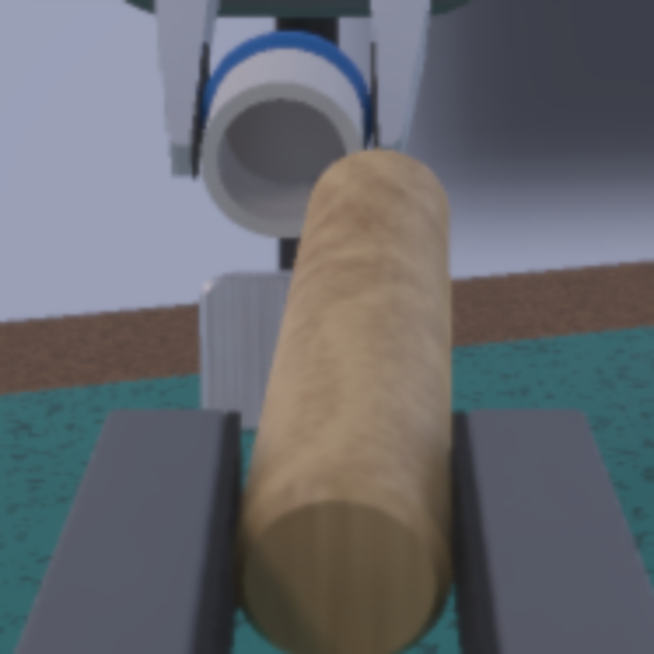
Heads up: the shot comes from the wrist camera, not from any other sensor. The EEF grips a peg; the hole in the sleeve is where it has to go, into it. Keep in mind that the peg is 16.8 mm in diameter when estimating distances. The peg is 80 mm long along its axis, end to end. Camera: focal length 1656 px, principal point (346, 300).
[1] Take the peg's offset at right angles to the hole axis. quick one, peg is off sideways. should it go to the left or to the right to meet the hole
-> to the left
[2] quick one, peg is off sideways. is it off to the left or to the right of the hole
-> to the right
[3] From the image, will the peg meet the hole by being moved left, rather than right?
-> Yes
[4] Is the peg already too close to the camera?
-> Yes
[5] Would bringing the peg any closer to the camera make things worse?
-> Yes
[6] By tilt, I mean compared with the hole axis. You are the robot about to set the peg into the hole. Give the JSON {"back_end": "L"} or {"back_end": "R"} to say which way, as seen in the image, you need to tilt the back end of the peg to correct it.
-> {"back_end": "R"}
